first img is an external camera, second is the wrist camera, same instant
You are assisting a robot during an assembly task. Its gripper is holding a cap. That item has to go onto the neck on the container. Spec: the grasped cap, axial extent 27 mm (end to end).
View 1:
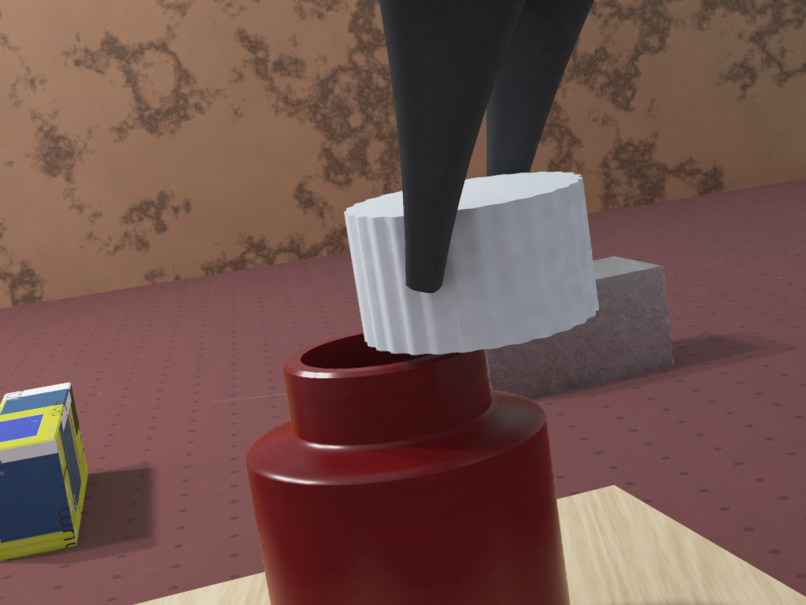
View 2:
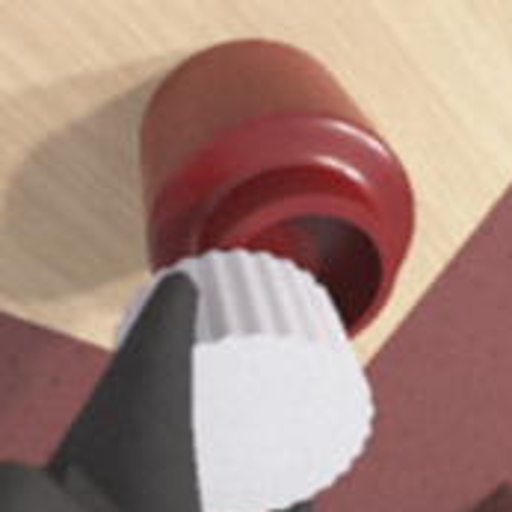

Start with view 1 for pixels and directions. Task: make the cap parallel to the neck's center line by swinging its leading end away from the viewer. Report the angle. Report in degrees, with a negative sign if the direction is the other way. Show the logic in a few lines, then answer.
If it were straight, the cap would be seen about 78° from end-on
It's seen about 77° from end-on
Its back end leans 78 - 77 = 1° toward the viewer, so its leading end points away from the viewer
Final answer: -1
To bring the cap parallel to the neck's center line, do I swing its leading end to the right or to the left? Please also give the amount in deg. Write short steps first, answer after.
Leading end at (481, 322)
20 mm back along its center line: (467, 227)
If it were straight, that would be at (468, 227)
The difference has a component of 0.8 px to the left
At about 4.87 px/mm, that's 0.8 / 4.87 = 0.2 mm
Its back end leans asin(0.2 / 20) = 1° that way, so its leading end points to the right
Final answer: Left, 1 degree
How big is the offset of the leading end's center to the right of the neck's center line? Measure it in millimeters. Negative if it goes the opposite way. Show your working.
Leading end at (481, 322), neck at (382, 346)
Gap along the axis ≈ 2.7 mm
Pushed straight on, it lands at (482, 334)
Its miss has a component of 101.1 px to the right
Scale that way ≈ 4.77 px/mm
Offset = 101.1 / 4.77 = 21.2 mm
Final answer: 21.2
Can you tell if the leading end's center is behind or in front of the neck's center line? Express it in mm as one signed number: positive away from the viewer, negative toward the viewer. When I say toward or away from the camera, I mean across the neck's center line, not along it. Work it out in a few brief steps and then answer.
View 1: leading end at (481, 322), neck at (382, 346)
View 2: leading end at (226, 347), neck at (304, 285)
Let g be the gap along the axis, d the offset away from view 1's camera, and s the offset to the right in view 1
s ≈ 21.2 mm
In view 1 it looks 2.0 mm out along the axis: 0.98 g + 0.21 d - 0.01 s = 2.0
In view 2 it looks 6.3 mm out along the axis: 0.61 g + 0.73 d + 0.3 s = 6.3
Solving: g = 2.8 mm, d = -2.4 mm
Final answer: -2.4
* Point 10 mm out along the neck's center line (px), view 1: (375, 300)
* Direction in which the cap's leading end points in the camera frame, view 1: [0.15, 0.97, 0.20]
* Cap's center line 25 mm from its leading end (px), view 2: (244, 428)
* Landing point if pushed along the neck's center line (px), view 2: (224, 339)
